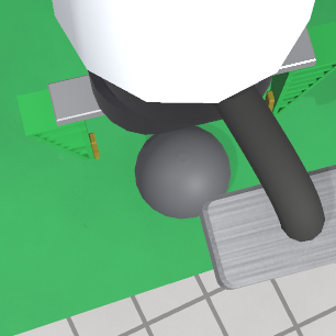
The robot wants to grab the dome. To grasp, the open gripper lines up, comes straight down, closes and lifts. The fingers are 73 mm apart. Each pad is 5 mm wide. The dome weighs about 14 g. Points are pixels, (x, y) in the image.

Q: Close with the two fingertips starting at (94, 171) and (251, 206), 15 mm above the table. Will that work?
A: No
